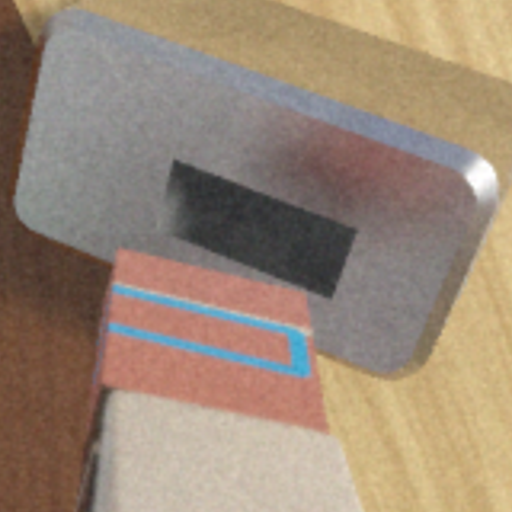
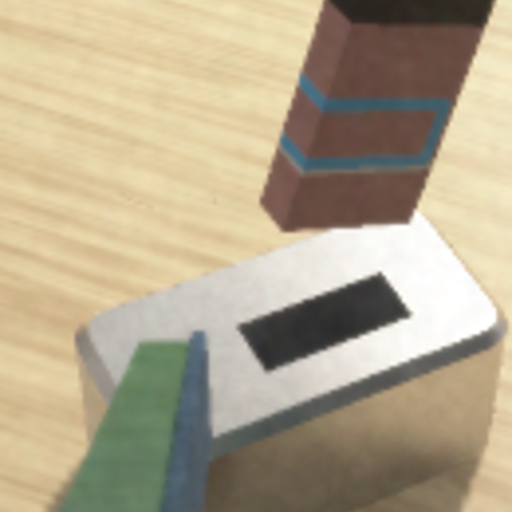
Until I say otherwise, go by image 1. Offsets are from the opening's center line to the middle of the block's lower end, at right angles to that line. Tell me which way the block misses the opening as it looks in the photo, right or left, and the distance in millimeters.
Right, 1.0 millimeters
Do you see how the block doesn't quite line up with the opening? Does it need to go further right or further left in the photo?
It needs to go further left.
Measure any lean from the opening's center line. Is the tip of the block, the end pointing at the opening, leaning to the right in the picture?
No
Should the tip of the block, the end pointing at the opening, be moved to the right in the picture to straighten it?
Yes
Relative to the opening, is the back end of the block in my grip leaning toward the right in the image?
Yes
